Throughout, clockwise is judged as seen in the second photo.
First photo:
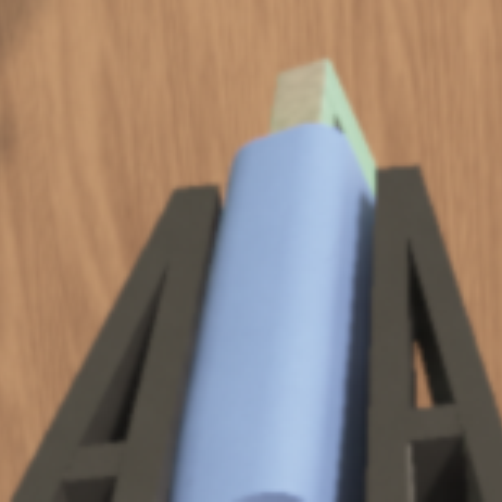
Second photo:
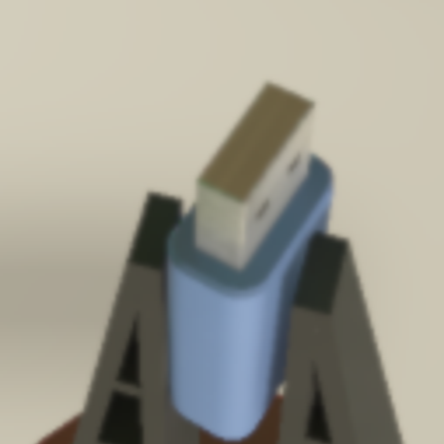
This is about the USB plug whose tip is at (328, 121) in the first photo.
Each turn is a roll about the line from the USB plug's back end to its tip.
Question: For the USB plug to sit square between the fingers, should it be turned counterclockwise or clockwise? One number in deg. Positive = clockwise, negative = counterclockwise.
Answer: -16
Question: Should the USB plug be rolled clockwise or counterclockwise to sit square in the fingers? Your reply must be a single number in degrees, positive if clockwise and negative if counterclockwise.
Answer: -16
